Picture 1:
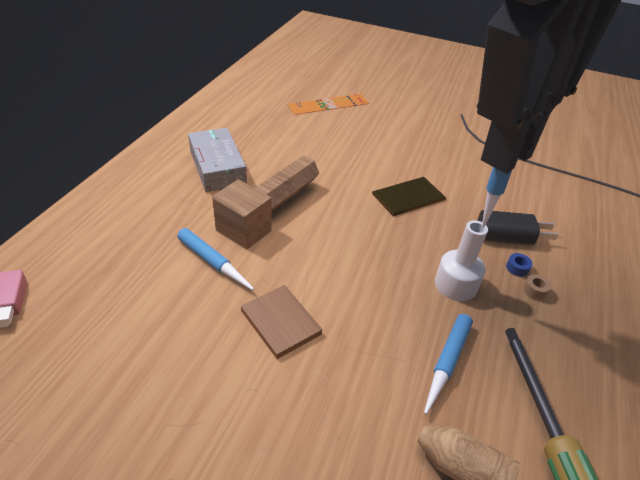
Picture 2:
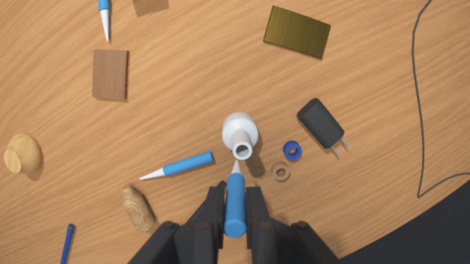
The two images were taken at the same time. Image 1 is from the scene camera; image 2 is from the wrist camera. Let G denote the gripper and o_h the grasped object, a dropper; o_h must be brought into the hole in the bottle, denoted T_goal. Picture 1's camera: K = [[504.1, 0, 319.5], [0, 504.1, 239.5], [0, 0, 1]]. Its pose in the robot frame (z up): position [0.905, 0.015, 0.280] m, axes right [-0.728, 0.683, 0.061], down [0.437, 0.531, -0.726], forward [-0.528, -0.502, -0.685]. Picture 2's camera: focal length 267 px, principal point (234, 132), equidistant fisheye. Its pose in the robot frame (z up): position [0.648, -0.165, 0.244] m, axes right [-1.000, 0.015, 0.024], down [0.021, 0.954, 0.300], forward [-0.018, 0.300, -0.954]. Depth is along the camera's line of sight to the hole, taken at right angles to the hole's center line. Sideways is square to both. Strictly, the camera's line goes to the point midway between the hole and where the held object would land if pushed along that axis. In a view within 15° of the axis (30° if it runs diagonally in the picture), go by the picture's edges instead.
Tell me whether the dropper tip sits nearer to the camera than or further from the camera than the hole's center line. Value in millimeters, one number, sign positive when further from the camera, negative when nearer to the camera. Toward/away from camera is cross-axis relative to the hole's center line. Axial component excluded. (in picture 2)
5.0
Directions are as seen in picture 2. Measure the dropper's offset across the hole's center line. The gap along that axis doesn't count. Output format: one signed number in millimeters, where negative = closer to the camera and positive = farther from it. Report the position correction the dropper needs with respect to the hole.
-5.0
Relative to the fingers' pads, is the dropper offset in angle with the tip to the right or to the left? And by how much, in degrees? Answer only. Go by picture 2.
1.1° right
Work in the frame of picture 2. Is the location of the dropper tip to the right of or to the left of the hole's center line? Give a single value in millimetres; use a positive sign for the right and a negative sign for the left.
-5.0
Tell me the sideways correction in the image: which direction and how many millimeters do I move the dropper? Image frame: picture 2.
Right, 5.0 mm
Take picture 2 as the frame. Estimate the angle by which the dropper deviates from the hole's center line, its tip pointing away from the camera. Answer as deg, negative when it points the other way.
1.1
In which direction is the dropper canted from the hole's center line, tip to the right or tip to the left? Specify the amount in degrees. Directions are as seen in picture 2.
2.4° right
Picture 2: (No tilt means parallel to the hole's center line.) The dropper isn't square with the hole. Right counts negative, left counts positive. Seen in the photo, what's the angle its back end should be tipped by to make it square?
-2.4°
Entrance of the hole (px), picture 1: (477, 227)
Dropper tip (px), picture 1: (483, 226)
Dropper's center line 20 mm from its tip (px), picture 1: (490, 203)
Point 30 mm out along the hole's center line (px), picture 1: (489, 193)
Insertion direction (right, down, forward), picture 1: [-0.06, 0.73, 0.69]
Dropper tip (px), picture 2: (236, 161)
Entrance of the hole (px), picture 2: (242, 150)
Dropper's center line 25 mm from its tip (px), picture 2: (236, 176)
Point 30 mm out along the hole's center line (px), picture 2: (244, 167)
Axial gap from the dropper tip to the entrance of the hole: 7.3 mm
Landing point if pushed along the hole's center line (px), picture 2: (236, 157)
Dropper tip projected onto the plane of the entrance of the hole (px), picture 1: (480, 234)
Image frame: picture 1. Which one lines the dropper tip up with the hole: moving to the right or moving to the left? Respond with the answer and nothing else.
Left
